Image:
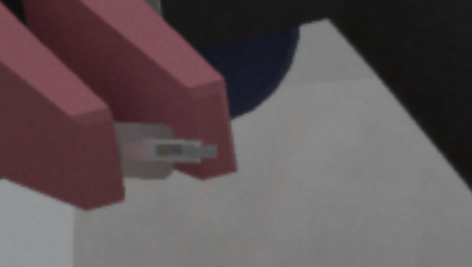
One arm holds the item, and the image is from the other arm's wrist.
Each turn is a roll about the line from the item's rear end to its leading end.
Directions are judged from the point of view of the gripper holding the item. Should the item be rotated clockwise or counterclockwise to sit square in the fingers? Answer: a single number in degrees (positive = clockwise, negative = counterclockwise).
15.8

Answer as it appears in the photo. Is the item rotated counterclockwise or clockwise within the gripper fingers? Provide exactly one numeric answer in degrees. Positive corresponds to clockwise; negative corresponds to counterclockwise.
15.8

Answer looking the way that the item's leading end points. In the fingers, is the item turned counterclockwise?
Yes

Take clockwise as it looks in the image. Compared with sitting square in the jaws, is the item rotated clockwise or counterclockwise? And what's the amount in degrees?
15.8 deg clockwise
